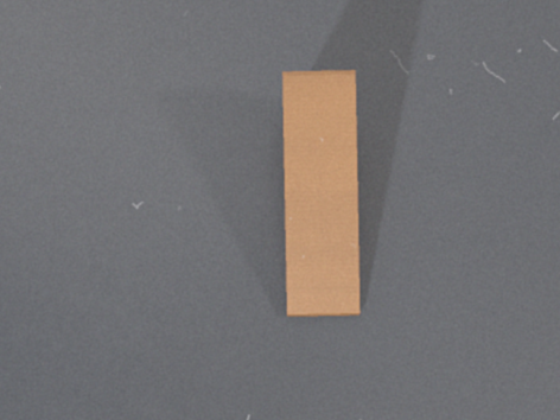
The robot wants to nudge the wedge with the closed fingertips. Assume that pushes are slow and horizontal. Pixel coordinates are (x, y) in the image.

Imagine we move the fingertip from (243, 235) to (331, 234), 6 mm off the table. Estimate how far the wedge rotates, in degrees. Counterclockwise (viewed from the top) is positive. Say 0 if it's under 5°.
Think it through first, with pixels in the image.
In the image, it goes mostly right.
The center of mass is at (319, 170). Projected to the push's height, it's at (319, 178).
The push's line passes below the center of mass.
Pushing right, below the center of mass, turns it counterclockwise.
Answer: 31
